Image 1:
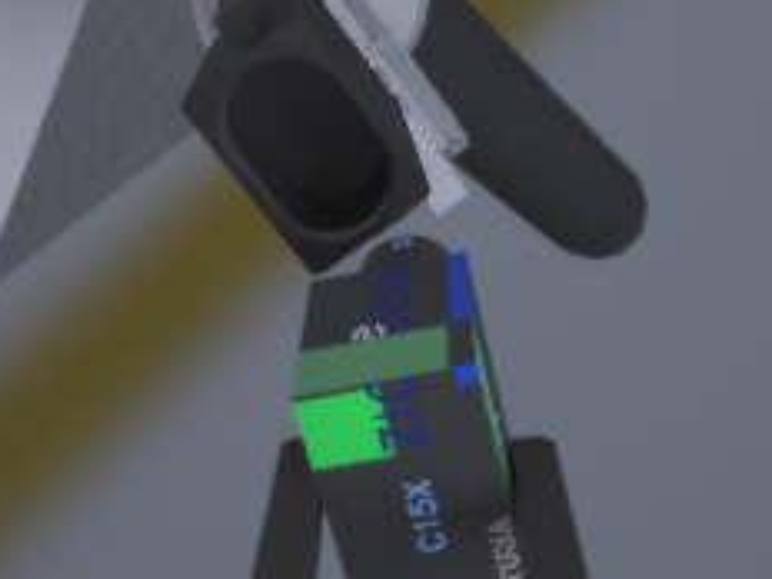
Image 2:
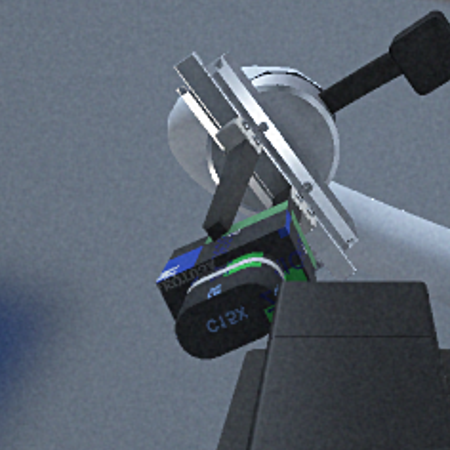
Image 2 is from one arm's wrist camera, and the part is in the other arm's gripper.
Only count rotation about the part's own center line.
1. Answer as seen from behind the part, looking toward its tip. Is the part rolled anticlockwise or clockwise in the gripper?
anticlockwise
